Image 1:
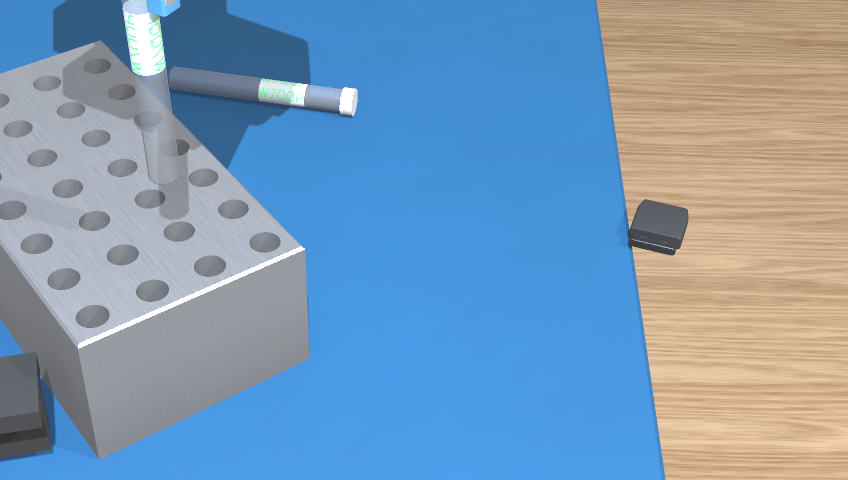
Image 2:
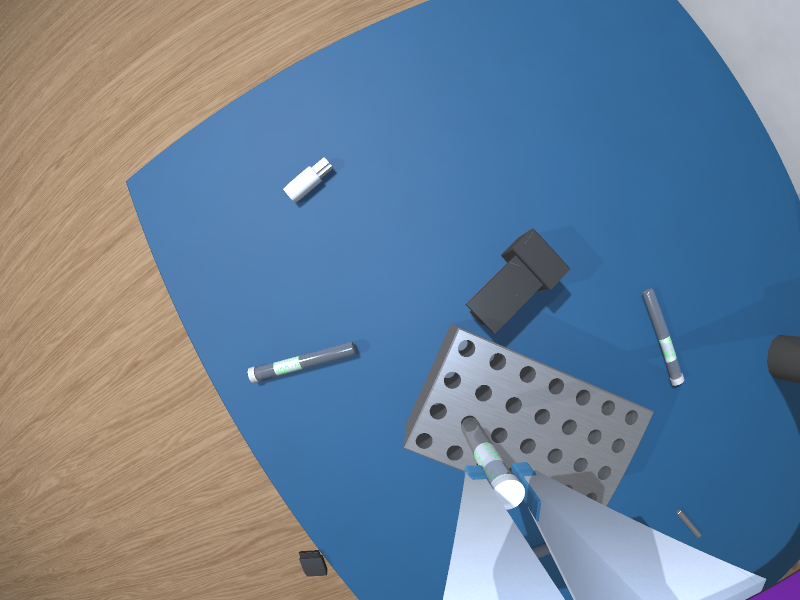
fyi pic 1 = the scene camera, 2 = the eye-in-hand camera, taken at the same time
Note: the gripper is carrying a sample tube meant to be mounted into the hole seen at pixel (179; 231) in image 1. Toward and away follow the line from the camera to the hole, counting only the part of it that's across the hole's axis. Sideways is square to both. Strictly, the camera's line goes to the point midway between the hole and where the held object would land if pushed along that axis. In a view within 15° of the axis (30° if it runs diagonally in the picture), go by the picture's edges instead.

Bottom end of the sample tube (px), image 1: (164, 176)
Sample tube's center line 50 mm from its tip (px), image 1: (148, 63)
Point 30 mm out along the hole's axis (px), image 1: (172, 172)
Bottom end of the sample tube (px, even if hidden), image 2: (470, 425)
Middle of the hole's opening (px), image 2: (469, 423)
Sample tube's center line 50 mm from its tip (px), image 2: (485, 453)
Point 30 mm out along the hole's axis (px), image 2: (475, 436)
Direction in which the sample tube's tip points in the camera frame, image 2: [0.00, 0.00, 1.00]
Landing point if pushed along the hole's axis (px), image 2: (463, 411)
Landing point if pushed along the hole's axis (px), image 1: (173, 248)

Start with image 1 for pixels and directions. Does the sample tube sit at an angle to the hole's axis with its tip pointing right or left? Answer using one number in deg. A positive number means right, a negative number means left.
1

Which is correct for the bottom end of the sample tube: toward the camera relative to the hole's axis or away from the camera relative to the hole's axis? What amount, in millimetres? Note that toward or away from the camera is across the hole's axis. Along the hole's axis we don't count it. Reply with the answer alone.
Toward, 10.0 mm

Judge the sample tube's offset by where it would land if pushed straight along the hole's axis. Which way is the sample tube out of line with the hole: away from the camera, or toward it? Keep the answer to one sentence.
It is out of line toward the camera.

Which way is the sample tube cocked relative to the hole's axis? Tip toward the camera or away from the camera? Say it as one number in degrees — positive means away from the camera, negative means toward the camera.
-2

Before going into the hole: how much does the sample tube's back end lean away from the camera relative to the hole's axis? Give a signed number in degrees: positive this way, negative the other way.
2

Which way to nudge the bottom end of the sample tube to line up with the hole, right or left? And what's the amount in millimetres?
Right, 3.0 mm

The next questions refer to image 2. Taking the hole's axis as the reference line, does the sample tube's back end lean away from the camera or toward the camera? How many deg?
Away, 2 degrees
